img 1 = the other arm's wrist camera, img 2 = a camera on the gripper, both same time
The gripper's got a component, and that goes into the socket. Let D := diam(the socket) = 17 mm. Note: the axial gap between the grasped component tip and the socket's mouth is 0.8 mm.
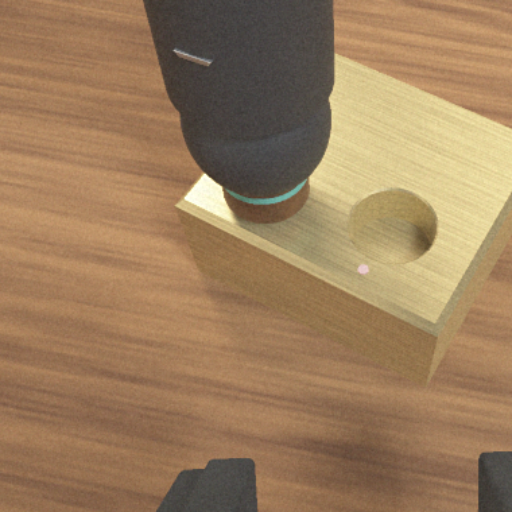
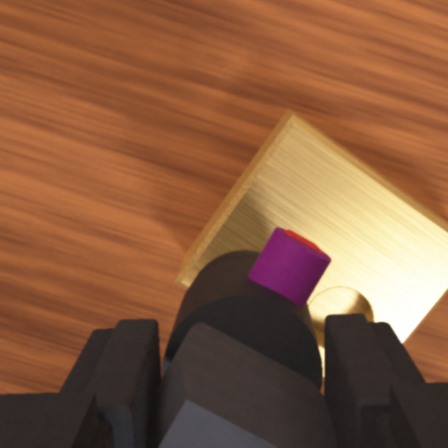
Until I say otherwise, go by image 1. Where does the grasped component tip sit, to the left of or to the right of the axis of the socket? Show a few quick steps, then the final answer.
Leading end at [267, 191], socket at [392, 224]
Gap along the axis ≈ 0.8 mm
Pushed straight in, it lands at [267, 194]
Its miss has a component of 123.8 px to the left
Scale that way ≈ 5.14 px/mm
Offset = 123.8 / 5.14 = 24.1 mm
Final answer: Left

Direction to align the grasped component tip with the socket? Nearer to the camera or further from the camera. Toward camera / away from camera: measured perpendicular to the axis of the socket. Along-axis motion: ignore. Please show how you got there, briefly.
Image 1: leading end at [267, 191], socket at [392, 224]
Image 2: leading end at [245, 285], socket at [339, 319]
Let g be the gap along the axis, d the offset away from image 1's camera, and s the offset to the right in image 1
s ≈ -24.1 mm
In image 1 it looks 4.3 mm out along the axis: 0.57 g + 0.81 d + 0.12 s = 4.3
In image 2 it looks -14.4 mm out along the axis: 0.4 g - 0.86 d + 0.31 s = -14.4
Solving: g = 0.7 mm, d = 8.4 mm
Final answer: Nearer

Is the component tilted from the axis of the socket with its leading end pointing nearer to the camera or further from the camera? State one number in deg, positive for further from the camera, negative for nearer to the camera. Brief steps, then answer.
If it were straight, the component would be seen about 37° from end-on
It's seen about 41° from end-on
Its tail end leans 41 - 37 = 4° further from the camera, so its leading end points nearer to the camera
Final answer: -4
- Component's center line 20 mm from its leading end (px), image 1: [256, 114]
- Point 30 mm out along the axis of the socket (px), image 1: [402, 114]
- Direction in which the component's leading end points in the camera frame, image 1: [-0.03, 0.50, 0.87]
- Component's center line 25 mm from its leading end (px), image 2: [244, 317]
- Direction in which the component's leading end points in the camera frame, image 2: [0.01, -0.16, 0.99]
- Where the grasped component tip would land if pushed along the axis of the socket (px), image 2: [245, 284]

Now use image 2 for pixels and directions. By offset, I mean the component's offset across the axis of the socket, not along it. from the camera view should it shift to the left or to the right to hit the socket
to the right

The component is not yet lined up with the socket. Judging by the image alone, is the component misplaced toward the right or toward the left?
Toward the left
